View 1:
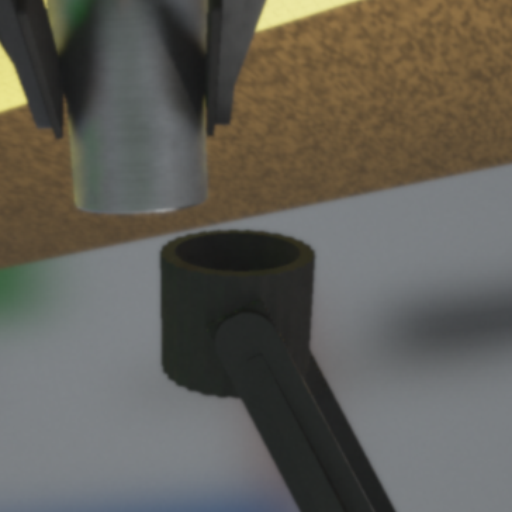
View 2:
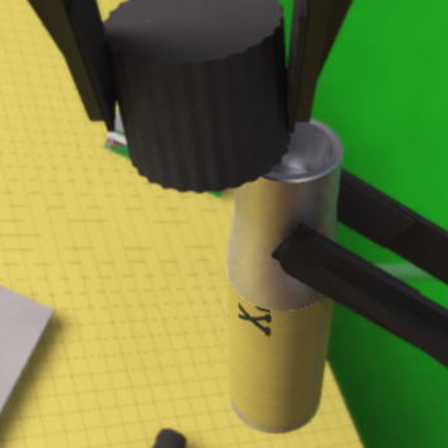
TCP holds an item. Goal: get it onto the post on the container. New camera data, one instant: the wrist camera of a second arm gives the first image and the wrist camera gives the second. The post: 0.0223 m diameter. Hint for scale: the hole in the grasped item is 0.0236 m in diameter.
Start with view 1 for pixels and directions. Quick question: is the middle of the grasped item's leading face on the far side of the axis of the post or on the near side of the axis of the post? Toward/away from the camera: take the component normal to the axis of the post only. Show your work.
View 1: leading end at (237, 250), post at (141, 202)
View 2: leading end at (209, 143), post at (288, 145)
Let g be the gap along the axis, d the offset away from view 1's camera, and s the offset to the right in view 1
s ≈ 16.6 mm
In view 1 it looks 9.9 mm out along the axis: 0.99 g - 0.16 d + 0.01 s = 9.9
In view 2 it looks -14.2 mm across the axis (right is positive): -1.0 d - 0.01 s = -14.2
Solving: g = 12.1 mm, d = 14.0 mm
So: far side
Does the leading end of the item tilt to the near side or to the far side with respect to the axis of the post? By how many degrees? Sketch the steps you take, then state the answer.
Leading end at (237, 250)
10 mm back along its center line: (236, 300)
If it were straight, that would be at (238, 301)
The difference has a component of 1.3 px to the far side
At about 1.44 px/mm, that's 1.3 / 1.44 = 0.9 mm
Its rear end leans asin(0.9 / 10) = 5° that way, so its leading end points to the near side
So: near side, 5°
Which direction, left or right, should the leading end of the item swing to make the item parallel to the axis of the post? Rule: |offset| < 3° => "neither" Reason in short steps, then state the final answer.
Leading end at (237, 250)
10 mm back along its center line: (236, 300)
If it were straight, that would be at (238, 301)
The difference has a component of 2.2 px left
At about 5.21 px/mm, that's 2.2 / 5.21 = 0.4 mm
Its rear end leans asin(0.4 / 10) = 2° that way, so its leading end points right
So: neither
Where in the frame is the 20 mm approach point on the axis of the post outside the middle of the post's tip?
(148, 316)
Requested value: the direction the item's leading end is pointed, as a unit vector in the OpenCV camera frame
[0.00, -0.92, -0.39]
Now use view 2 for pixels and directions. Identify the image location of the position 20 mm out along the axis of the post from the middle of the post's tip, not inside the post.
(293, 58)
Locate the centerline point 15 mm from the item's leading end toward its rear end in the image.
(199, 67)
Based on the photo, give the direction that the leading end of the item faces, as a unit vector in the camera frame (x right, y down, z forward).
[0.08, 0.70, 0.71]
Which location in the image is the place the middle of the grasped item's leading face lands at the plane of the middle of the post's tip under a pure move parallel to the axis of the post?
(211, 194)
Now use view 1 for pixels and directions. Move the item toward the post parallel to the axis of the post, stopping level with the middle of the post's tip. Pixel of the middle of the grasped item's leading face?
(235, 186)
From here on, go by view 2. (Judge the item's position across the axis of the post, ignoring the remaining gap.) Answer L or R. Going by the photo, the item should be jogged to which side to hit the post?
R
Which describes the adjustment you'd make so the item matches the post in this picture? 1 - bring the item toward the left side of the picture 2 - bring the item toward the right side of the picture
2
